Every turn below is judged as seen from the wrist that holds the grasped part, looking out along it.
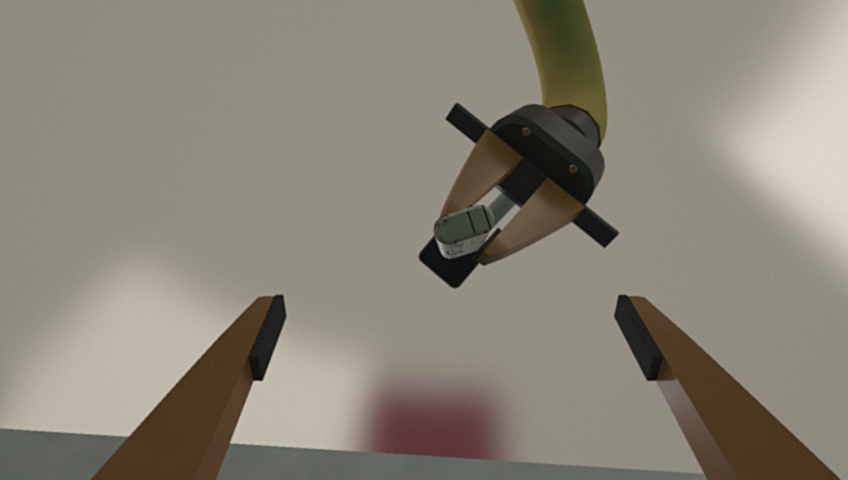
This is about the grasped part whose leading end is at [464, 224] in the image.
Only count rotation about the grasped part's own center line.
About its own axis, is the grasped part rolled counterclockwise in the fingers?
yes
